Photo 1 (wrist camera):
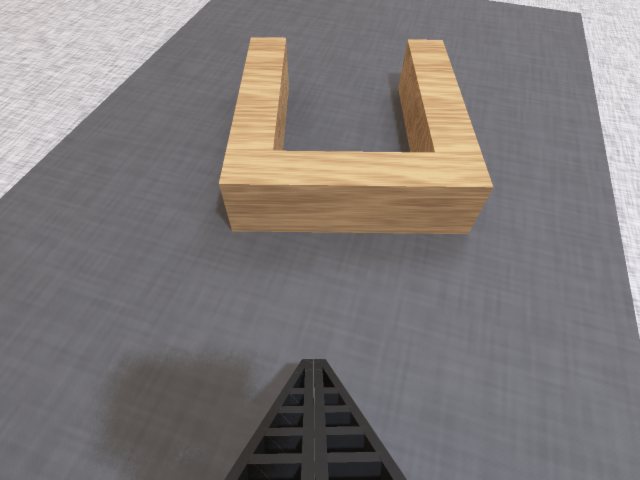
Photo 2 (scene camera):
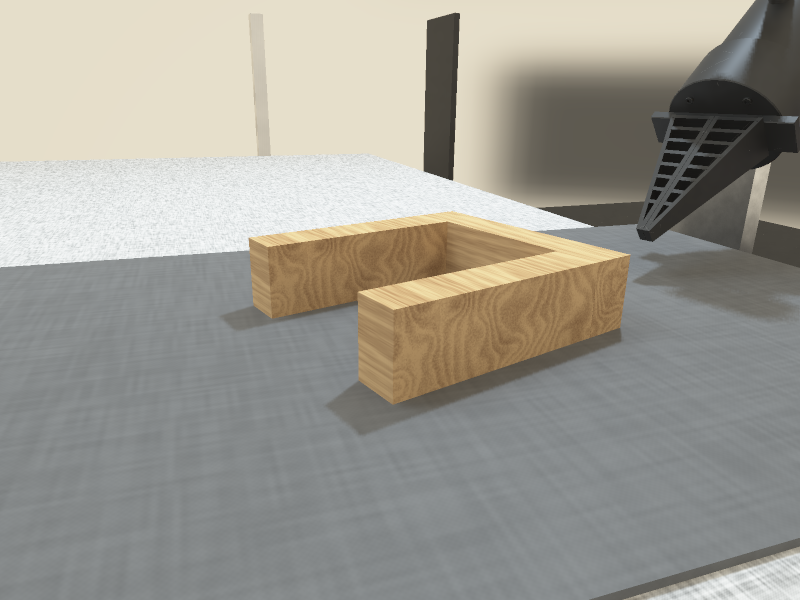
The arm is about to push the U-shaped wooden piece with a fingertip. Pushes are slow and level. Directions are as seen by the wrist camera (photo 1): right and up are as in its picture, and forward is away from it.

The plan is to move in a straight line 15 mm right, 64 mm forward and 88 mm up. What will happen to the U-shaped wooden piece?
It slides along with almost no turn.
